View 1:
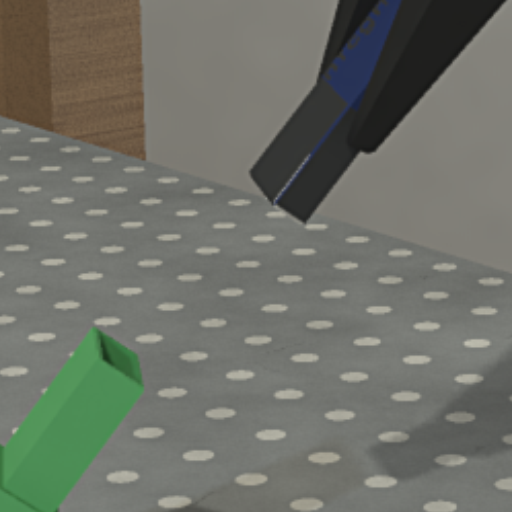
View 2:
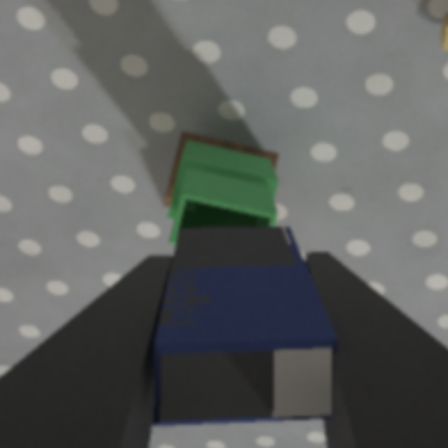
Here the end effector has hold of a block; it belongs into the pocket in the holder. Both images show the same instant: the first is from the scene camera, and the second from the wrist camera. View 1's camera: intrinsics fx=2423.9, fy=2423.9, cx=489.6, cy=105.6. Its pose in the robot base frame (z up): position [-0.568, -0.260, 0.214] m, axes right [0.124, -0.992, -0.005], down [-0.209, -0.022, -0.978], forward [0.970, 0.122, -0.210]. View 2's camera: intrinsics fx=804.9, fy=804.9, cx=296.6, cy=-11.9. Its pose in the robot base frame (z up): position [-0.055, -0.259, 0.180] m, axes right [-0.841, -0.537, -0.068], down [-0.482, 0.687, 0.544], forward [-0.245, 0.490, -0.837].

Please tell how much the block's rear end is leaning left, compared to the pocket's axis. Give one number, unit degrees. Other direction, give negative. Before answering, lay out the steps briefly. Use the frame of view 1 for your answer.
Leading end at (274, 200)
30 mm back along its center line: (364, 82)
If it were straight, that would be at (362, 81)
The difference has a component of 2.8 px right
At about 4.96 px/mm, that's 2.8 / 4.96 = 0.6 mm
Its rear end leans asin(0.6 / 30) = 1° that way, so its leading end points left
=> -1
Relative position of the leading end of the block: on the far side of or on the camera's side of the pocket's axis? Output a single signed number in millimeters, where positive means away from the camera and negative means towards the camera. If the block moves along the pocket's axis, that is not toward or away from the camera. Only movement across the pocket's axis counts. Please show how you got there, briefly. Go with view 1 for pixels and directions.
View 1: leading end at (274, 200), pocket at (119, 356)
View 2: leading end at (234, 250), pocket at (223, 228)
Let g be the gap along the axis, d the offset away from view 1's camera, and s the offset to the right in view 1
s ≈ 6.6 mm
In view 1 it looks 43.5 mm out along the axis: 0.98 g + 0.22 d = 43.5
In view 2 it looks 1.7 mm across the axis (right is positive): -0.88 d + 0.47 s = 1.7
Solving: g = 44.0 mm, d = 1.6 mm
=> 1.6
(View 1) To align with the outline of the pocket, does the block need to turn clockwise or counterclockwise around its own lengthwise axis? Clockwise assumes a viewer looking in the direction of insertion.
Clockwise
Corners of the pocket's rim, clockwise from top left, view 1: (99, 330), (134, 353), (139, 383), (102, 359)
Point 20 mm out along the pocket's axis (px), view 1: (176, 277)
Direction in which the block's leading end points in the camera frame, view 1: [-0.61, 0.79, 0.05]
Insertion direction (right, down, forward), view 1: [-0.59, 0.80, 0.05]
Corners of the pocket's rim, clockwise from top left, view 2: (185, 198), (271, 218), (261, 257), (175, 238)
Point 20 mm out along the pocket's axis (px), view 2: (224, 252)
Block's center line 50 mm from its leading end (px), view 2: (245, 366)
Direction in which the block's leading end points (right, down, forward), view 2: [-0.10, 0.08, 0.99]
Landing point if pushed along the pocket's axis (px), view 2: (230, 197)
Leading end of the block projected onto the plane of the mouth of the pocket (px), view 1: (146, 374)
